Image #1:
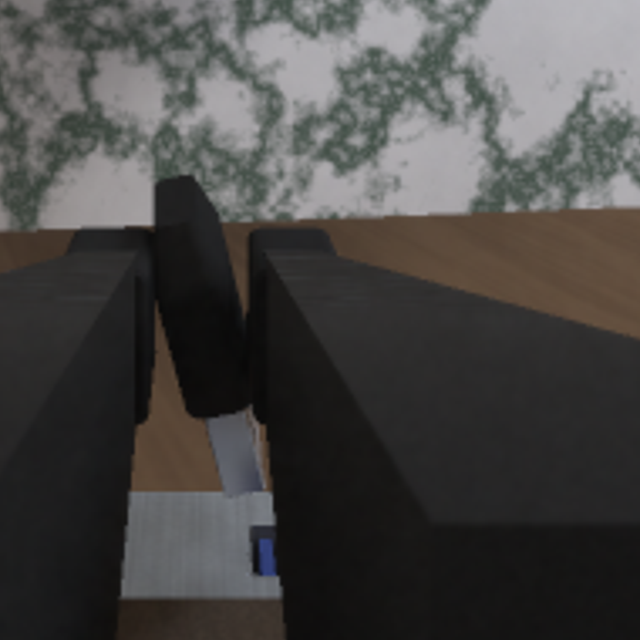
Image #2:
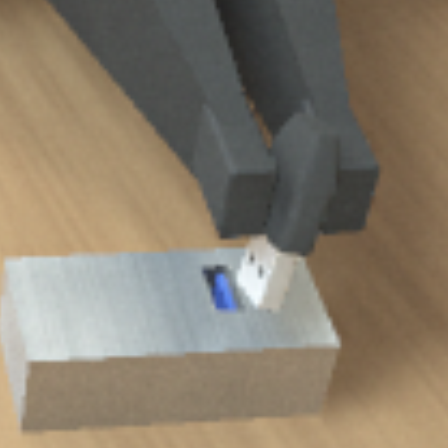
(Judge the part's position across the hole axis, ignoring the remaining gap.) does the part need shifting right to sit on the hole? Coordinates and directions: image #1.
yes
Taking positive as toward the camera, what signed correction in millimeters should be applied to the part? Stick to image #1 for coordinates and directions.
+9.1 mm
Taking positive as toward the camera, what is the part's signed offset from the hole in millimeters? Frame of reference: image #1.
-9.1 mm
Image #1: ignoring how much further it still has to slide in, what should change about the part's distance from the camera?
make it closer
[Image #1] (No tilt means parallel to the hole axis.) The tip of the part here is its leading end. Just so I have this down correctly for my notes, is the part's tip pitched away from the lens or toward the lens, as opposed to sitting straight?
Away
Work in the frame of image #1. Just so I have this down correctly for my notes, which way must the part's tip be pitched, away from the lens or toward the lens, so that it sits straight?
Toward
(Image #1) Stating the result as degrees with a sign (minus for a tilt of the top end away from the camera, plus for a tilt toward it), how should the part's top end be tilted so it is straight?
-17°
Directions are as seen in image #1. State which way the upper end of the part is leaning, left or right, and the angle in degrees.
Left, 12 degrees
